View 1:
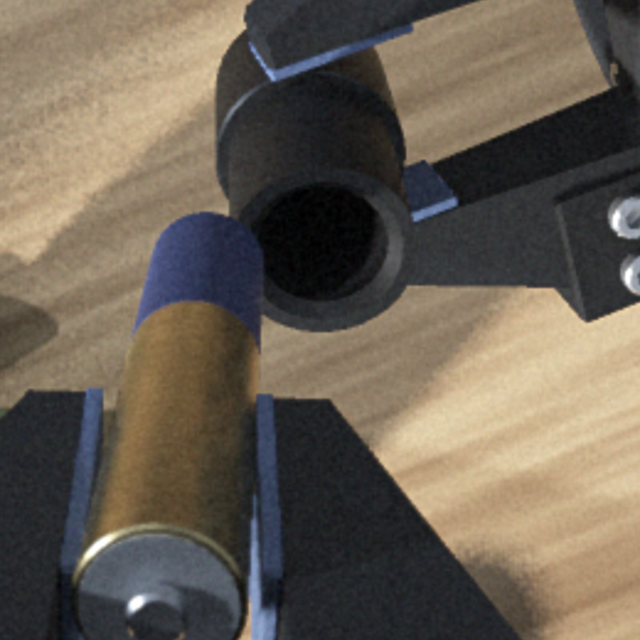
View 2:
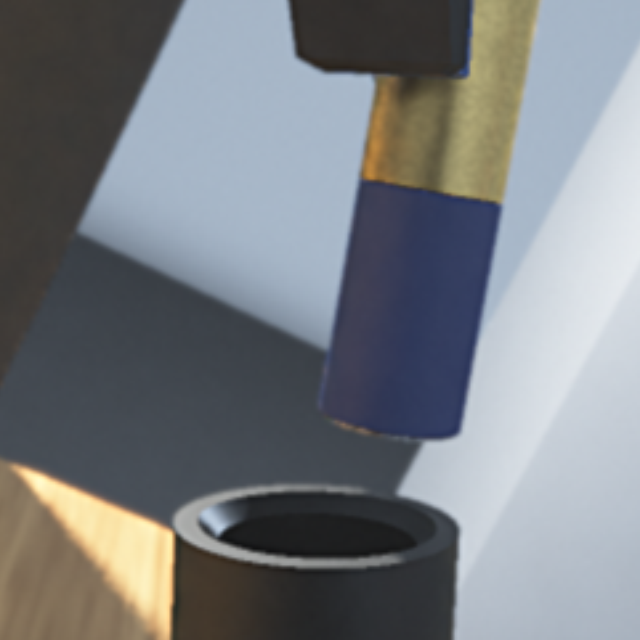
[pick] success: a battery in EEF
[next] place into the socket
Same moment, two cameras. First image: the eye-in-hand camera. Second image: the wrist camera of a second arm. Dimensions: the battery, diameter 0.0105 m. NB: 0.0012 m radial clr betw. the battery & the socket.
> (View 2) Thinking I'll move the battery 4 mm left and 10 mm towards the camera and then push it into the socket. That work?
Not yet. Tilt the battery's rear end 7° left, pivoting on its leading end. Then make that move, and slide it straight in.
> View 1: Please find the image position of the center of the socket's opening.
[324, 252]
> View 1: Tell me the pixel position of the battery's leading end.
[207, 262]
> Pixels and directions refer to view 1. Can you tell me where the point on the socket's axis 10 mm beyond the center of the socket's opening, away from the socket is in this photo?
[332, 313]
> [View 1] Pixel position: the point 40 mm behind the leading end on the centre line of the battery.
[165, 560]
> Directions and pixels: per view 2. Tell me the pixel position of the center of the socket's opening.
[318, 522]
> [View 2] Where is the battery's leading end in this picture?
[388, 424]
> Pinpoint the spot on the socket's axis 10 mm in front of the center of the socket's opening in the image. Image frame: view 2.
[325, 370]
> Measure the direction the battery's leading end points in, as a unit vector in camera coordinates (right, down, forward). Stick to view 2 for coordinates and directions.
[-0.18, 0.98, 0.08]
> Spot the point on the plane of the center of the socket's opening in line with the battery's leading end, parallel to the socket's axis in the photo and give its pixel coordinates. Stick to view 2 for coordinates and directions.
[385, 483]
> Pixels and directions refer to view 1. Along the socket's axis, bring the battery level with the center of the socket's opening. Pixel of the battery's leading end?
[208, 237]
